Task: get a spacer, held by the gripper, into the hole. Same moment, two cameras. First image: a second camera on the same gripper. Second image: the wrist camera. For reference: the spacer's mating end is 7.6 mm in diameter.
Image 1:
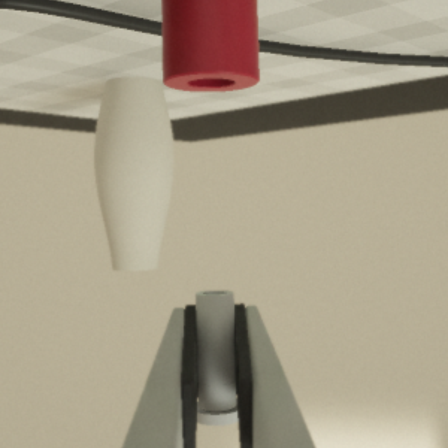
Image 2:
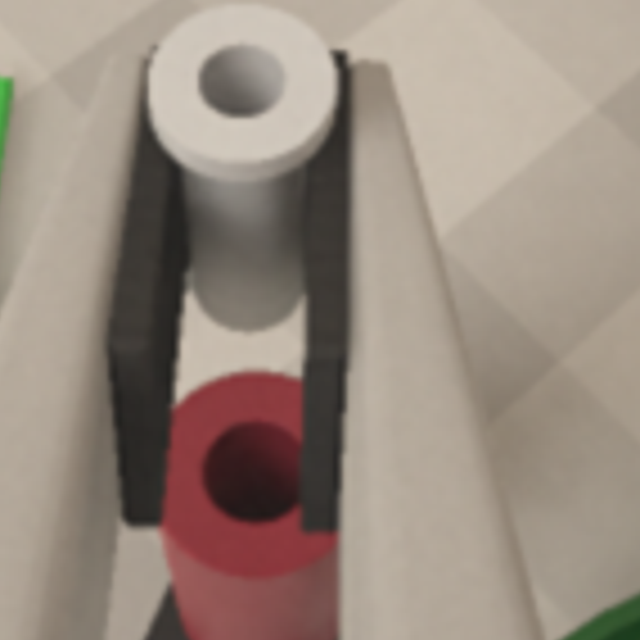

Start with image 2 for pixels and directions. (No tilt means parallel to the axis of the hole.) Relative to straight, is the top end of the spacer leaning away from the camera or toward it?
It leans 2 degrees away from the camera.
